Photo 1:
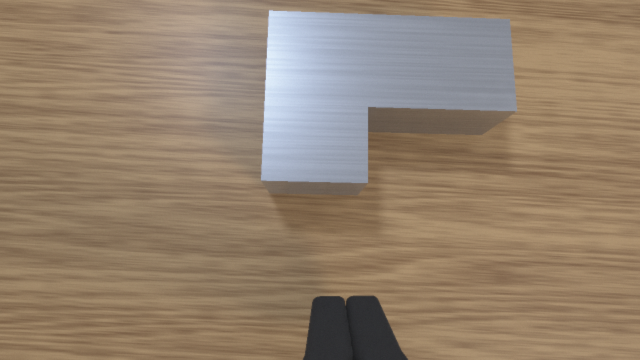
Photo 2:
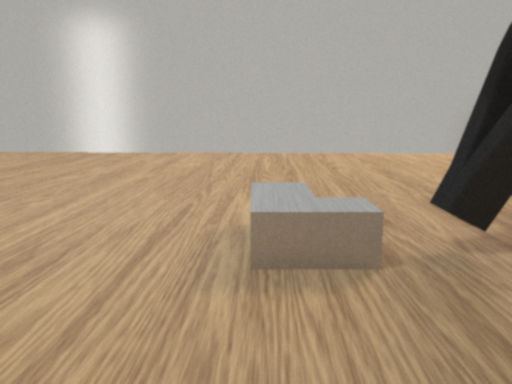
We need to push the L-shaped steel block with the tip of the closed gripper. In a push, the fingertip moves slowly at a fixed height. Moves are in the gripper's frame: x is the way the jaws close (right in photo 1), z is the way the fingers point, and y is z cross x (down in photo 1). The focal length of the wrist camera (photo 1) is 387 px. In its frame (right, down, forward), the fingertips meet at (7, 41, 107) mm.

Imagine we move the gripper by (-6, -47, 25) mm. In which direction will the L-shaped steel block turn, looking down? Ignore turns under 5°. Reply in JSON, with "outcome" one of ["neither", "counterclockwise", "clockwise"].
{"outcome": "clockwise"}
